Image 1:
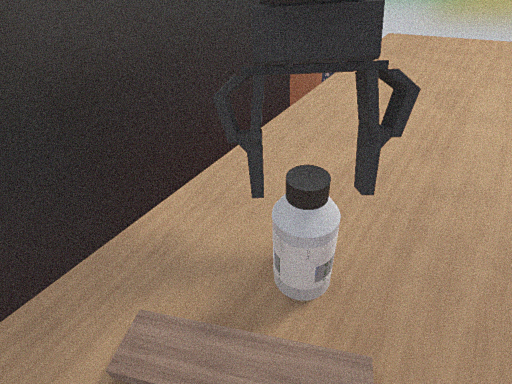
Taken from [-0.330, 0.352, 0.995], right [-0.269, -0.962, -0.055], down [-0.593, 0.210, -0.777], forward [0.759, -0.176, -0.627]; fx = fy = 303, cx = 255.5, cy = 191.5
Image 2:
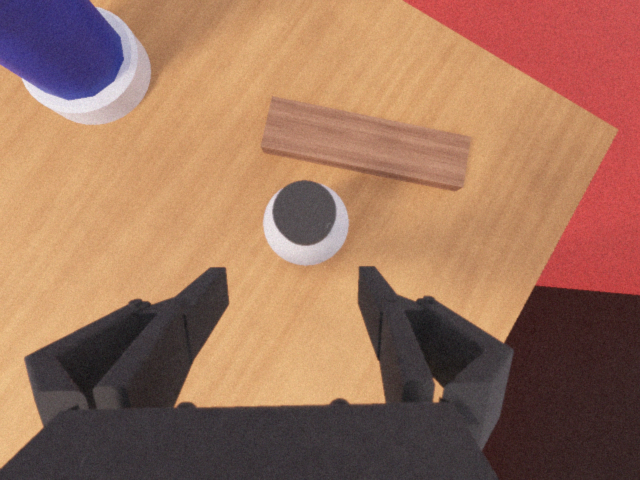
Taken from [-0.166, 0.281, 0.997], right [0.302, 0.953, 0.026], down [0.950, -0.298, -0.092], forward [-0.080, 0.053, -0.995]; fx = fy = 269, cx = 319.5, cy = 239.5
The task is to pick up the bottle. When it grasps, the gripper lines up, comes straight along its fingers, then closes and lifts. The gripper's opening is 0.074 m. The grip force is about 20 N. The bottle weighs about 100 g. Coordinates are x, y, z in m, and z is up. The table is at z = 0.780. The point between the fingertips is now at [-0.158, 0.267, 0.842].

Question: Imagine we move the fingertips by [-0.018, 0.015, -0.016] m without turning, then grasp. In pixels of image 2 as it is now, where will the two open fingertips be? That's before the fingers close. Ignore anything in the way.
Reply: [251, 249] and [367, 248]

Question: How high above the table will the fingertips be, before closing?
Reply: 0.046 m

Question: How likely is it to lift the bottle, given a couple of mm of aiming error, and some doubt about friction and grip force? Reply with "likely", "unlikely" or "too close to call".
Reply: likely
